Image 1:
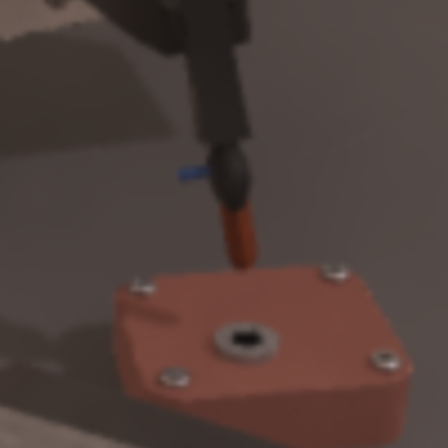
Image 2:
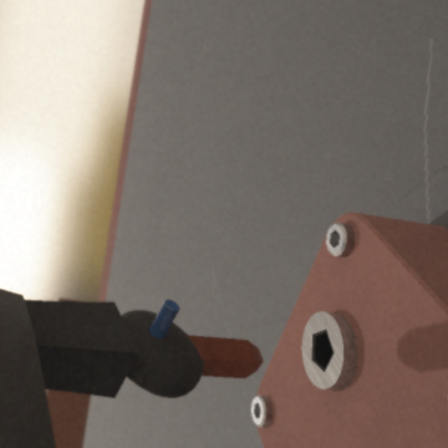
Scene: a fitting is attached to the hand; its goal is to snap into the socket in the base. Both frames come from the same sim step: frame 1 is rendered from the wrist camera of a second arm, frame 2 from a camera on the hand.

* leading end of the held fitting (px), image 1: x=244, y=268
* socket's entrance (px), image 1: x=246, y=338
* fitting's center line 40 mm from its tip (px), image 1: x=208, y=50
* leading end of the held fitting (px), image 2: x=255, y=358
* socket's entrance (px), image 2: x=321, y=349
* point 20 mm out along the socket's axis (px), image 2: x=197, y=330
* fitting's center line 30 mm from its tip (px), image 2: x=77, y=346
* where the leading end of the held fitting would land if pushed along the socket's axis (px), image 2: x=333, y=370
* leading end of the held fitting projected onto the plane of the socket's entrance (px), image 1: x=241, y=326
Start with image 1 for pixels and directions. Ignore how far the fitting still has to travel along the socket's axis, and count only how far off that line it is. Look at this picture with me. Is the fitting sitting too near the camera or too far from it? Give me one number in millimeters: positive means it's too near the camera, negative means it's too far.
-4.3 mm
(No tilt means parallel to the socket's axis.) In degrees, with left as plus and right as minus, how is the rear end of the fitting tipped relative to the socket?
+11°
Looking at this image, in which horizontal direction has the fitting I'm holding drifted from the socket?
To the left.
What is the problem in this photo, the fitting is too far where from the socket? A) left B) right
A
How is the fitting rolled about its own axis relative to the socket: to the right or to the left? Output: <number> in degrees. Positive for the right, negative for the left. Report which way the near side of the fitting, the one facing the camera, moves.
-2
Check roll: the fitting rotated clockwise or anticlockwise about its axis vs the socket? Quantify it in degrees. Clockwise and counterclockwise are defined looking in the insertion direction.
clockwise, 2°
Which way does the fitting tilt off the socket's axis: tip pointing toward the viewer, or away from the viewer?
toward
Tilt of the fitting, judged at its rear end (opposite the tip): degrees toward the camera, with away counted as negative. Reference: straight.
-12°
